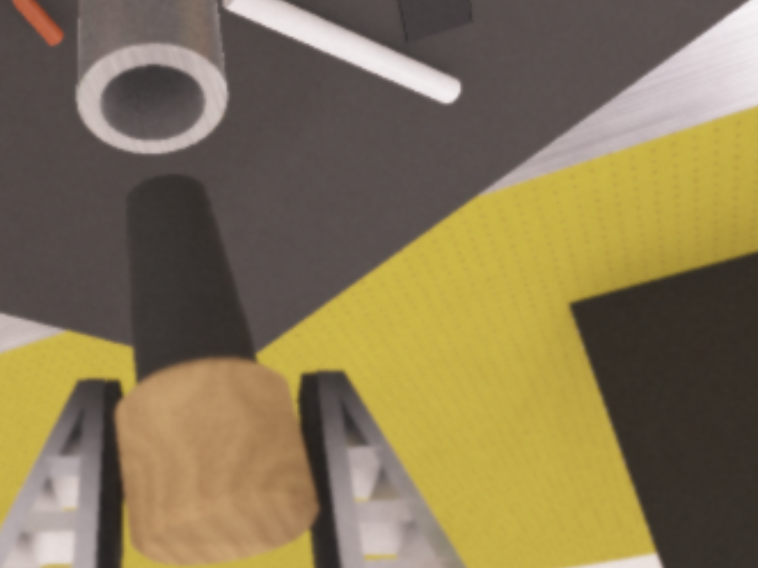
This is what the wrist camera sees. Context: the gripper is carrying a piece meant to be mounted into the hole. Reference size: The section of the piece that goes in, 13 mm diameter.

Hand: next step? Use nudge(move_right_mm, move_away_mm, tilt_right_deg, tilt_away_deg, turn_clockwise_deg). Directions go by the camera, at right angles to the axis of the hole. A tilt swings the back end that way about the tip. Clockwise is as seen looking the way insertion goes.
nudge(-1.0, 0.0, -6, 0, 0)
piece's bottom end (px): [166, 202]
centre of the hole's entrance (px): [152, 104]
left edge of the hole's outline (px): [99, 107]
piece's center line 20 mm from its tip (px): [192, 346]
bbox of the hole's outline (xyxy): [99, 64, 205, 140]
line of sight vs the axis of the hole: 45.0°
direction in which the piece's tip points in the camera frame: [-0.15, -0.83, 0.54]
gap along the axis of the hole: 16.4 mm
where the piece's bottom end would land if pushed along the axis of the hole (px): [160, 104]
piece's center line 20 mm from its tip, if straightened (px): [174, 348]
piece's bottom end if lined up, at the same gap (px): [157, 202]
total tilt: 5.5°
